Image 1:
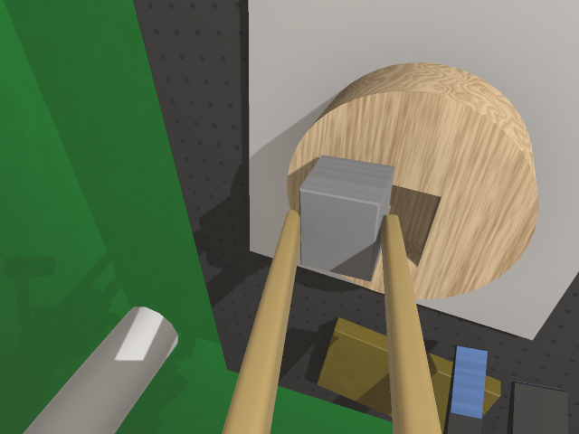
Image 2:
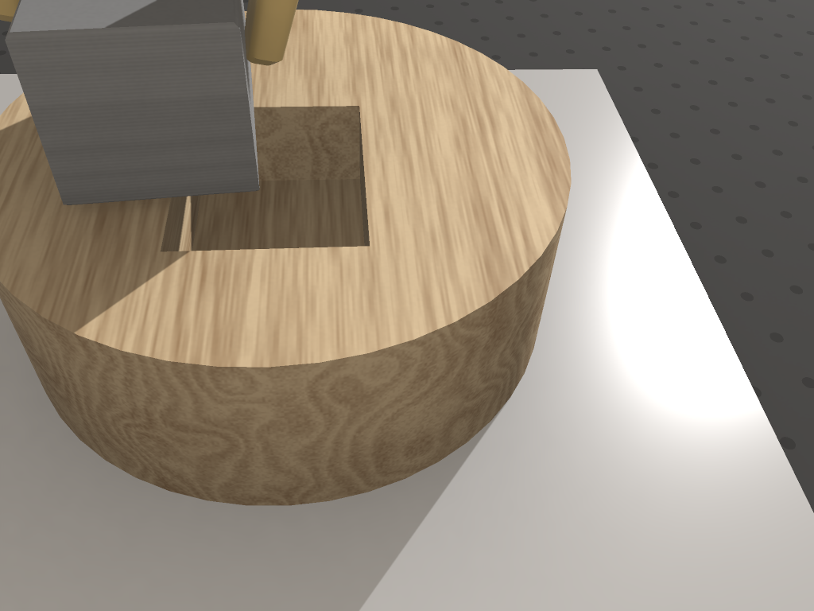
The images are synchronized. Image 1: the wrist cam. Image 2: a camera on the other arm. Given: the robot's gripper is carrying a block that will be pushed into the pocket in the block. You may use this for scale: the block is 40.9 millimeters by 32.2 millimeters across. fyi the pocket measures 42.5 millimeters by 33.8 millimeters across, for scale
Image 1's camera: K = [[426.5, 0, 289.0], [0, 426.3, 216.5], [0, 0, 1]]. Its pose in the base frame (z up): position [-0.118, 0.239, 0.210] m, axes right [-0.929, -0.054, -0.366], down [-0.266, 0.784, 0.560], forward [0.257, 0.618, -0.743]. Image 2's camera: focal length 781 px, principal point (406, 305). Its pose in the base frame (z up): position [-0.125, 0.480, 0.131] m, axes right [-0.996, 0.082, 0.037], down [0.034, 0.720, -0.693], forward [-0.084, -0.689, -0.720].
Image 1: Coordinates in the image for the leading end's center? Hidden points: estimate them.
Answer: (354, 198)

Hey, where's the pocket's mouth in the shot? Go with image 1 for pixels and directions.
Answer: (392, 224)

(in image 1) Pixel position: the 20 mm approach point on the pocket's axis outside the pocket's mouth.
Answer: (383, 250)

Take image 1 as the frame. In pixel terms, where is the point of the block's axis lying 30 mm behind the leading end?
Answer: (336, 237)

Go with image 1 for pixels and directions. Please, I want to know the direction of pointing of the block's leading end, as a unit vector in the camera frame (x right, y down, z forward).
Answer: [0.37, -0.56, 0.74]

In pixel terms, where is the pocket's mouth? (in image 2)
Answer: (271, 170)

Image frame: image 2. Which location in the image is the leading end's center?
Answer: (168, 132)

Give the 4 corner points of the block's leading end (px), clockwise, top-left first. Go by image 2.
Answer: (93, 82), (248, 74), (255, 191), (69, 205)

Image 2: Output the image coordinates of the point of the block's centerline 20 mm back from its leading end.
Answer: (146, 31)

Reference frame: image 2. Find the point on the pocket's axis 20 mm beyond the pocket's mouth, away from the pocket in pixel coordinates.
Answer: (260, 70)

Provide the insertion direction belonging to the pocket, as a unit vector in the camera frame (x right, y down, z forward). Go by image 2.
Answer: [-0.04, 0.69, 0.72]

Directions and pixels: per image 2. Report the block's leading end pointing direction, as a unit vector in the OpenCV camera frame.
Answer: [-0.04, 0.69, 0.72]

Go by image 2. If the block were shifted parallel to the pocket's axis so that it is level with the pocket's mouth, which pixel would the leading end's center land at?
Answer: (170, 140)

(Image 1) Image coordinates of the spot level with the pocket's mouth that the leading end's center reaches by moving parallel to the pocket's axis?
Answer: (355, 196)

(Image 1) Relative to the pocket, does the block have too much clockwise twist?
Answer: No.

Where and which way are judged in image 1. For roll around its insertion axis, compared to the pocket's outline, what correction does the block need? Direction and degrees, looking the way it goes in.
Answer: Clockwise 5.1°

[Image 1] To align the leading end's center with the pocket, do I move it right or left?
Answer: Right

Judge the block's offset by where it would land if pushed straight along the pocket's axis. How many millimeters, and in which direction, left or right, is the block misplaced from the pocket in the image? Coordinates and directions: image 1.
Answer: 20.4 mm, left

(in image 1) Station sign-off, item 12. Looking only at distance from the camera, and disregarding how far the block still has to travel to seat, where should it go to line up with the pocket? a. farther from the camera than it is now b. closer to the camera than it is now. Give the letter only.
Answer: a

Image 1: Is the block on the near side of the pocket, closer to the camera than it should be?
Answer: Yes

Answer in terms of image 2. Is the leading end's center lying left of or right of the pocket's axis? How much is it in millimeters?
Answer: Left, 17.2 mm

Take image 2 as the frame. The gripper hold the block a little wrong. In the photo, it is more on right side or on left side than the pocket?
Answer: Left side
